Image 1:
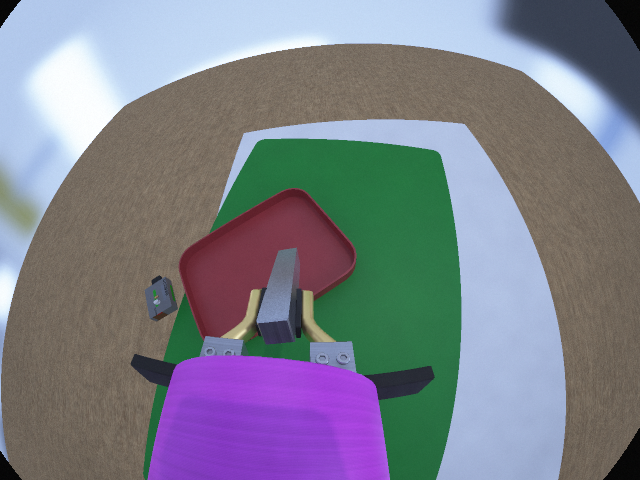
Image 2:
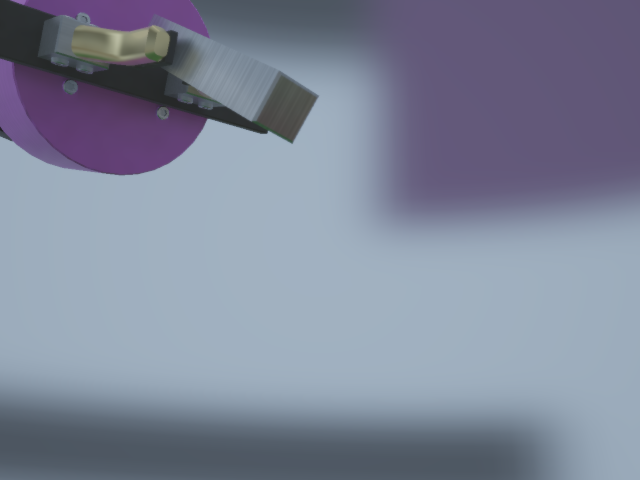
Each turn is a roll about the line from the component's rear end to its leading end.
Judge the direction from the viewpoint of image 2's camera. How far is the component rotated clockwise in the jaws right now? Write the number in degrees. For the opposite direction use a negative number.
11
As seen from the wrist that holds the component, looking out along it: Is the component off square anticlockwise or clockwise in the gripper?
Anticlockwise
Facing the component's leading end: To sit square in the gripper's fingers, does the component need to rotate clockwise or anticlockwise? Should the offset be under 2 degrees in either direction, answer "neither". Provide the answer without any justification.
Anticlockwise
